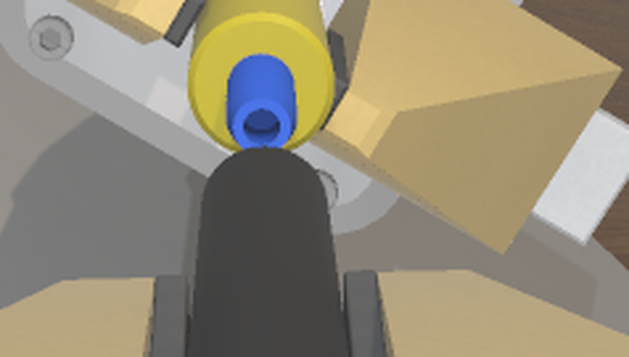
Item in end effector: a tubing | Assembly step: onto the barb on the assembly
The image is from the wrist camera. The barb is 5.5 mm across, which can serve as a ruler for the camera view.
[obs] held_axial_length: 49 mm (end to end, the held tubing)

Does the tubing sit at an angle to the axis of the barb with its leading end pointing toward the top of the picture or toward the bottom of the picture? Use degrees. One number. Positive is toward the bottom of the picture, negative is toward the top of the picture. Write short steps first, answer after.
Leading end at [264, 206]
20 mm back along its center line: [266, 300]
If it were straight, that would be at [267, 300]
The difference has a component of 0.1 px toward the bottom of the picture
At about 17.43 px/mm, that's 0.1 / 17.43 = 0.0 mm
Its tail end leans asin(0.0 / 20) = 0° that way
Final answer: 0
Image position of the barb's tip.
[261, 126]
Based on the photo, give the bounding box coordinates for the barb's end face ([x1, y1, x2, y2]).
[233, 98, 290, 154]
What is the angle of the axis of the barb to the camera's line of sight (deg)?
13°
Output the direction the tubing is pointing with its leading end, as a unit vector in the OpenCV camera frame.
[0.00, -0.24, 0.97]
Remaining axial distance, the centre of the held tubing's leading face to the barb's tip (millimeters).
Can't tell exactly from nearly end-on: about 15 to 31 mm. A look from the side would settle it.
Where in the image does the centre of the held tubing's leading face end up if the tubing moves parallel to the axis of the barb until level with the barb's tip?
[262, 127]
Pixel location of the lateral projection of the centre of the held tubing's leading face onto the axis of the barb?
[263, 206]
